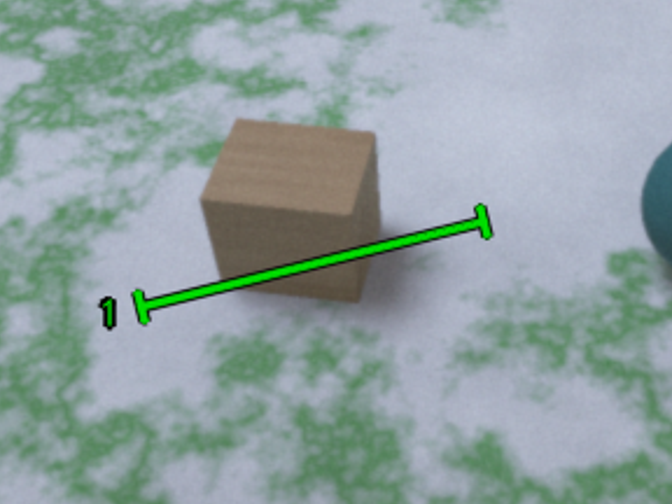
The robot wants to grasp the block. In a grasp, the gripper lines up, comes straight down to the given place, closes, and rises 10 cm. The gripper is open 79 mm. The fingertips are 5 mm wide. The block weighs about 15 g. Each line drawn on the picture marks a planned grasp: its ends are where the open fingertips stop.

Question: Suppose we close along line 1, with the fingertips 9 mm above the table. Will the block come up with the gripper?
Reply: No.
